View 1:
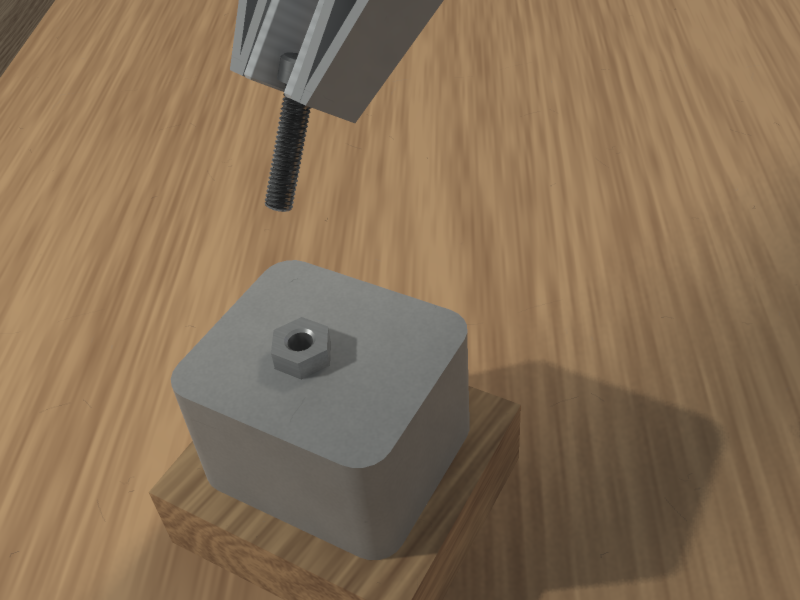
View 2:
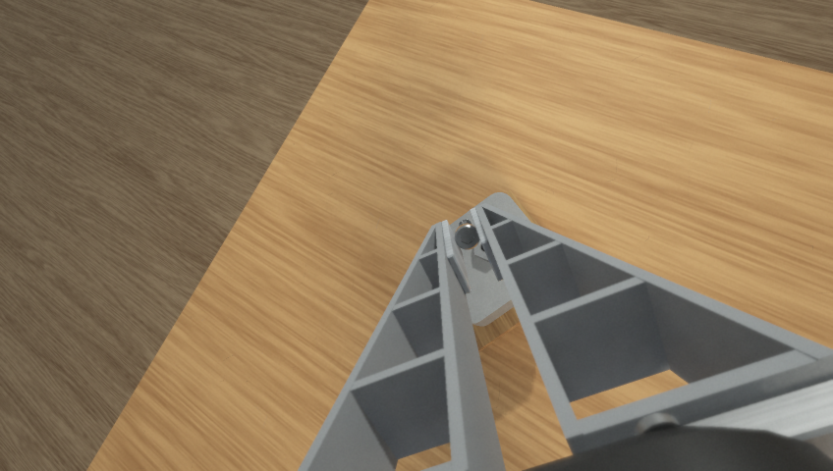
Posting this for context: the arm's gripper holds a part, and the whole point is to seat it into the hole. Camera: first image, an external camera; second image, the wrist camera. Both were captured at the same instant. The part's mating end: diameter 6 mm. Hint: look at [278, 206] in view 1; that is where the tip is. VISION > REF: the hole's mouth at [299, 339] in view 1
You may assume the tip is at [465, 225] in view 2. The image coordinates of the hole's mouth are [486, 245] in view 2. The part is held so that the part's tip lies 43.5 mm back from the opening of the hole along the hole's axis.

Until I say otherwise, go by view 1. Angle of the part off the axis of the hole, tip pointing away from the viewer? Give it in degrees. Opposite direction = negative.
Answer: -16
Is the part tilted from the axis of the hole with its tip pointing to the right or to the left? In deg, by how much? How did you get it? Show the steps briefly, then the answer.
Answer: Tip at [278, 206]
20 mm back along its center line: [295, 112]
If it were straight, that would be at [260, 124]
The difference has a component of 36.5 px to the right
At about 5.17 px/mm, that's 36.5 / 5.17 = 7.1 mm
Its top leans asin(7.1 / 20) = 21° that way, so its tip points to the left
So: Left, 21°
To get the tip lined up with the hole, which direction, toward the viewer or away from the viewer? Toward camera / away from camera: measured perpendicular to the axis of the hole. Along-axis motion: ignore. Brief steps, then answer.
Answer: View 1: tip at [278, 206], hole at [299, 339]
View 2: tip at [465, 225], hole at [486, 245]
Let g be the gap along the axis, d the offset away from view 1's camera, and s the offset to the right in view 1
s ≈ 1.5 mm
In view 1 it looks 27.8 mm out along the axis: 0.7 g + 0.71 d = 27.8
In view 2 it looks 12.0 mm out along the axis: 0.25 g - 0.62 d - 0.75 s = 12.0
Solving: g = 43.4 mm, d = -3.7 mm
So: Away
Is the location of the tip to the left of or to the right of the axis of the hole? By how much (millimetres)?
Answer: Right, 1.5 mm
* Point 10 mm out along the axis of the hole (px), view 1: [293, 310]
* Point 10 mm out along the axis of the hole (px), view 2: [484, 241]
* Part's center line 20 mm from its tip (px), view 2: [466, 233]
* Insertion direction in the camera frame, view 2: [0.27, 0.24, 0.93]
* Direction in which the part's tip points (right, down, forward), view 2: [0.10, -0.16, 0.98]
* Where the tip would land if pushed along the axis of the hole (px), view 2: [478, 247]
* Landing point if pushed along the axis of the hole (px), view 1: [308, 349]
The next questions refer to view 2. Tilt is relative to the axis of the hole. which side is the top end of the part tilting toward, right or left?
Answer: right
